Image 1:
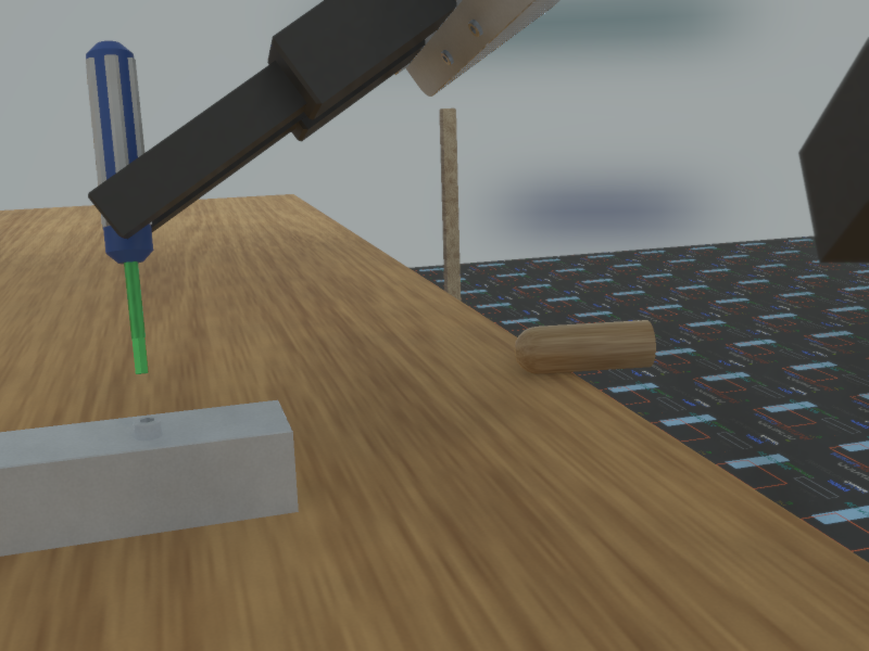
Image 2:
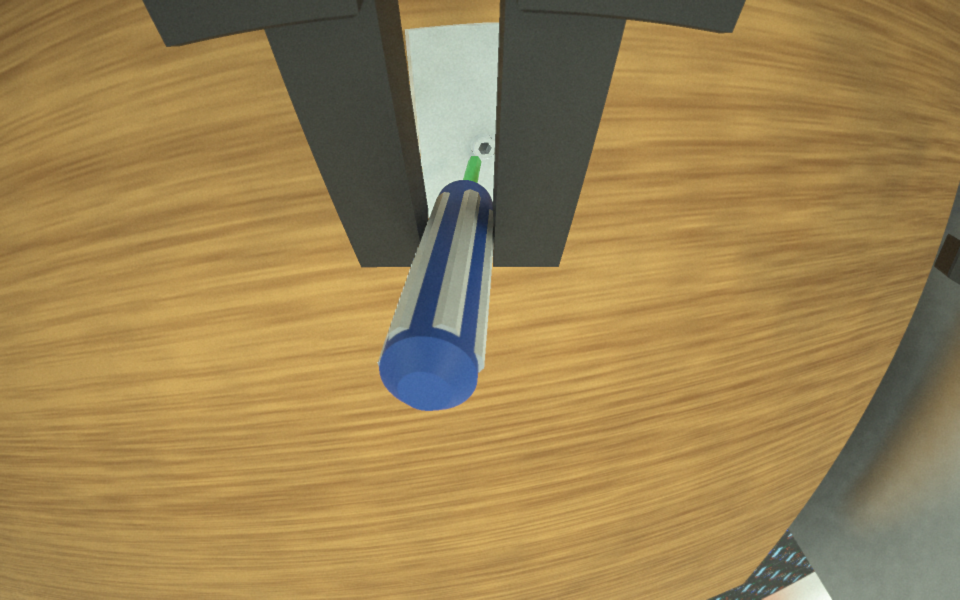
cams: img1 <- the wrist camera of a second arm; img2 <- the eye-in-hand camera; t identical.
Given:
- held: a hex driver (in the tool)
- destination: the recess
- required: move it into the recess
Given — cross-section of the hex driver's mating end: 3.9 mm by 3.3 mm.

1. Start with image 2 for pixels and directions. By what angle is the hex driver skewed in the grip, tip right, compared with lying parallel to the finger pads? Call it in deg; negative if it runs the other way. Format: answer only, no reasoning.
3

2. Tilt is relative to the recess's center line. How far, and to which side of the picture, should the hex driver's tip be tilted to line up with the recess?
14° to the left

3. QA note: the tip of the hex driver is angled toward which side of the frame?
Right

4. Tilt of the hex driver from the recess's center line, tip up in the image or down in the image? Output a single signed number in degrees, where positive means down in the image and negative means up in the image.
-1

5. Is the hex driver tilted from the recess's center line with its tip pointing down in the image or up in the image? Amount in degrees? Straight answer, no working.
Up, 1°

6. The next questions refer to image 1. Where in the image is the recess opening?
(146, 420)

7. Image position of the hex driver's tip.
(142, 373)

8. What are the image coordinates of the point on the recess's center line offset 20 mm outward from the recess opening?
(139, 350)

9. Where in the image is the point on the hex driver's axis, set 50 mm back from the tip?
(124, 195)

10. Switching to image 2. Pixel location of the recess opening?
(484, 148)

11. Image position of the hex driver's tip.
(474, 161)

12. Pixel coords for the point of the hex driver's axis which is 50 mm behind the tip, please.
(457, 237)

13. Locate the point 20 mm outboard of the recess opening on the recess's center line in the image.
(499, 166)

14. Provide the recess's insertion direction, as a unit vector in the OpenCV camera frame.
[-0.19, -0.53, 0.83]

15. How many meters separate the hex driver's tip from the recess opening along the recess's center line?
0.0119 m

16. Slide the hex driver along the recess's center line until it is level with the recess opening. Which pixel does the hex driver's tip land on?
(467, 150)

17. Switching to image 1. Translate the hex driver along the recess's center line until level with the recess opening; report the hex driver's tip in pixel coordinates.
(146, 414)
